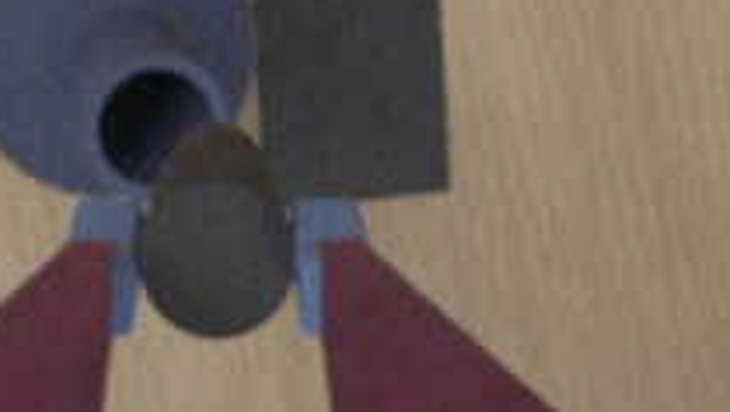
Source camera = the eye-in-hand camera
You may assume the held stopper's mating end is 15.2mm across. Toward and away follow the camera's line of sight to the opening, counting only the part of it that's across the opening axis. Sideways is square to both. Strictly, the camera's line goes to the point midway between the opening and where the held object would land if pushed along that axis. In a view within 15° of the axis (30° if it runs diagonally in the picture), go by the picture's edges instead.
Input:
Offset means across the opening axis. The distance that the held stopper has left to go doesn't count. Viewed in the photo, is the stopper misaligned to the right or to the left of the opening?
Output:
Right
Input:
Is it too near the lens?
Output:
No
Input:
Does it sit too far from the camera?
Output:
Yes.
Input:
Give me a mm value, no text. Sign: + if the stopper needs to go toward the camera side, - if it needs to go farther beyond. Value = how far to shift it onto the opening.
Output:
2.8
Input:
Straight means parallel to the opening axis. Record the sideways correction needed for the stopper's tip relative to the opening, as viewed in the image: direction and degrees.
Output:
Left, 9°
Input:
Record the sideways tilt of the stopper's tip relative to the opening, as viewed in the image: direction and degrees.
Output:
Right, 9°
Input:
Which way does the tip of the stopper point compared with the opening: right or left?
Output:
Right
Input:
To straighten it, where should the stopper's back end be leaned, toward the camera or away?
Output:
It should be leaned away from the camera.
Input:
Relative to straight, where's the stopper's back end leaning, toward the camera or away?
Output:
It's leaning toward the camera.
